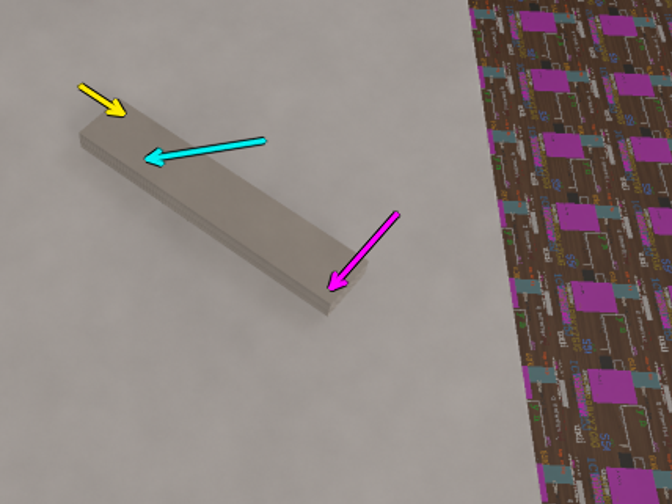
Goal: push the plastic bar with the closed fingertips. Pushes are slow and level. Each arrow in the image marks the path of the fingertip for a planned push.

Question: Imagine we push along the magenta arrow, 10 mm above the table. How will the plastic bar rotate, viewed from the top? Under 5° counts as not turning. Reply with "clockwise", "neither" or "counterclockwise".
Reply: clockwise
